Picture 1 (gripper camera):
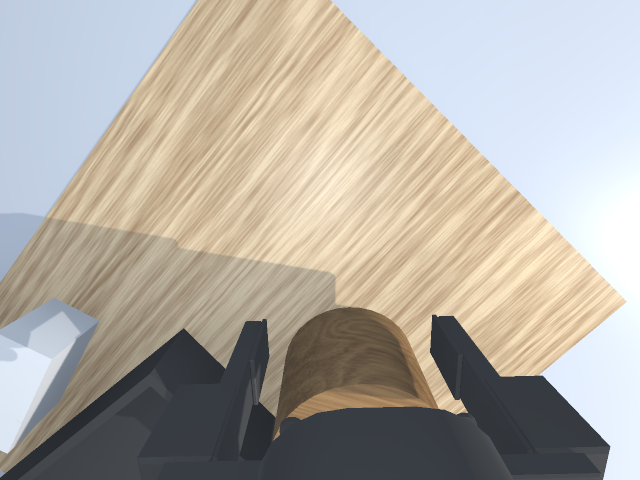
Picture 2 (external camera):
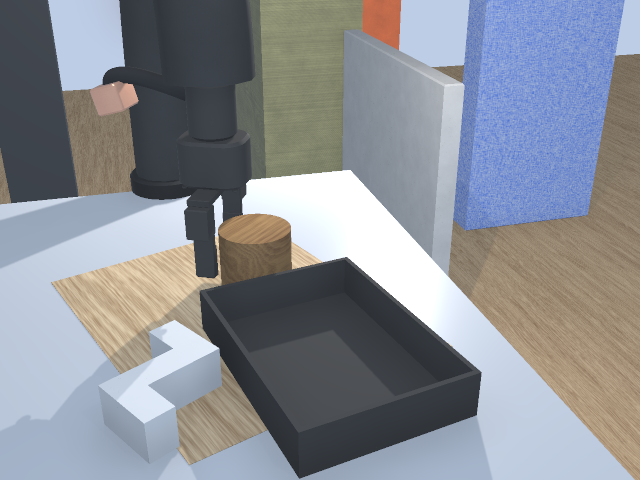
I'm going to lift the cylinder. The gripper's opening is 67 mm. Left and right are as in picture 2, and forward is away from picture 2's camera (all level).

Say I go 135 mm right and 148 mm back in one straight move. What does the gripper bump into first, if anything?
The cylinder
